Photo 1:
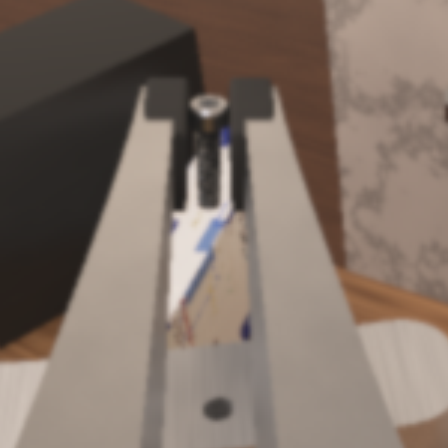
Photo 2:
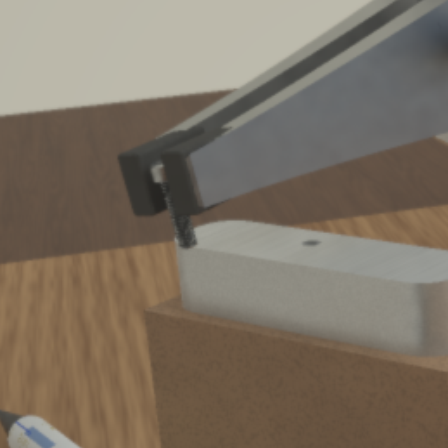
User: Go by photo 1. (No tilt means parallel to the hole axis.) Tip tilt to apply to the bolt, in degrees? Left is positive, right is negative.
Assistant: -8°

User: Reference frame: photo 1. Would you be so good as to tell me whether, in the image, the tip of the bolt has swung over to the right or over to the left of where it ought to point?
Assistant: It has swung 8° over to the left.

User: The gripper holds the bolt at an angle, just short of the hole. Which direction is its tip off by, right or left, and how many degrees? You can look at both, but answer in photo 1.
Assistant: Left, 8 degrees

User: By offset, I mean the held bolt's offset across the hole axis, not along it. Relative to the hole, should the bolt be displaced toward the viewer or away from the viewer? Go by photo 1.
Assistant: Toward the viewer

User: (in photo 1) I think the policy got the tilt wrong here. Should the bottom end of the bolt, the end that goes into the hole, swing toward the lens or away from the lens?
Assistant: away
